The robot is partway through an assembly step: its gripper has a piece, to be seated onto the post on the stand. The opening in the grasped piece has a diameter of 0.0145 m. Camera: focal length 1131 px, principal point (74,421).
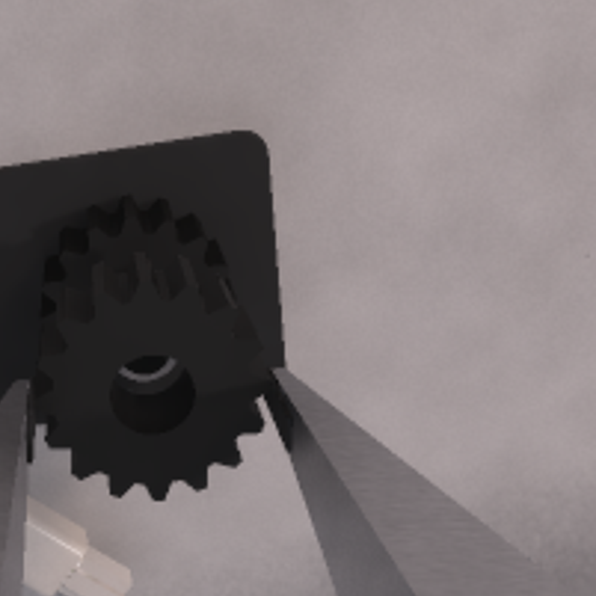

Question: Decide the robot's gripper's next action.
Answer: It's lined up and straight, so push it straight on.
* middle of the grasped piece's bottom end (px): (145,358)
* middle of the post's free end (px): (144,350)
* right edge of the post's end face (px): (170,346)
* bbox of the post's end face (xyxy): [118, 326, 170, 375]
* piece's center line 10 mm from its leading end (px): (149,377)
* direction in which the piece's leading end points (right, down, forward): [0.00, -0.39, 0.92]
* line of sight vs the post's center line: 22°
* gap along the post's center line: 3.8 mm
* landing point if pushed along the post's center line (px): (144,350)
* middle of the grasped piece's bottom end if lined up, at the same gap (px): (145,358)
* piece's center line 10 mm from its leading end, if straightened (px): (149,379)
